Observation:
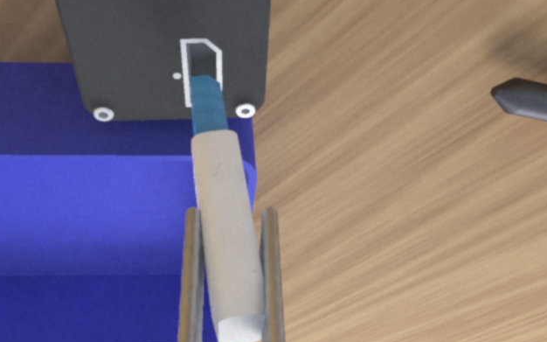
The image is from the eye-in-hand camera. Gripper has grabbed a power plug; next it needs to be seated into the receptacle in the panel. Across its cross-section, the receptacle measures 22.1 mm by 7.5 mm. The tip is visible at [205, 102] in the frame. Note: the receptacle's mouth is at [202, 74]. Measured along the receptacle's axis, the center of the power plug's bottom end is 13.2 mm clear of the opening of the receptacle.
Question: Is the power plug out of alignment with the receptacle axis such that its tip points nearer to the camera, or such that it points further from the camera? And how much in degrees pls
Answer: nearer, 8°
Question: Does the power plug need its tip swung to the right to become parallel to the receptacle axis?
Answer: yes
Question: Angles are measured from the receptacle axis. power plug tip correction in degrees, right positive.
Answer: 7
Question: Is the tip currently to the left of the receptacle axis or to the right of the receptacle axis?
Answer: right
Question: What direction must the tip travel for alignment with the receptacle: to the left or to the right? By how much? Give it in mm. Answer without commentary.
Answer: left, 0.7 mm
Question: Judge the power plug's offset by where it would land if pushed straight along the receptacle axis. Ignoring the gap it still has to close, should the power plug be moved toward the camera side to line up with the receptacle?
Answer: No
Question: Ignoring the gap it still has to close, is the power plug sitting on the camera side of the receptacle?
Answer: Yes
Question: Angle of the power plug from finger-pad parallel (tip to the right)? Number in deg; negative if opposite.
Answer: -9
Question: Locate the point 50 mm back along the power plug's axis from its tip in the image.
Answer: [238, 312]
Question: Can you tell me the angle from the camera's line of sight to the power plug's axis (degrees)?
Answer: 55°
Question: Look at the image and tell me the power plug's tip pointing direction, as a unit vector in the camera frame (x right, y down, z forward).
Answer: [-0.15, -0.82, 0.56]
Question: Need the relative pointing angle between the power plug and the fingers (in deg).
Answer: 12°
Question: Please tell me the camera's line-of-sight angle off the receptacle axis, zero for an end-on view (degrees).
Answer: 45°
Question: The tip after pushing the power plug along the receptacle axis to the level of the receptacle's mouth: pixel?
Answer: [205, 64]
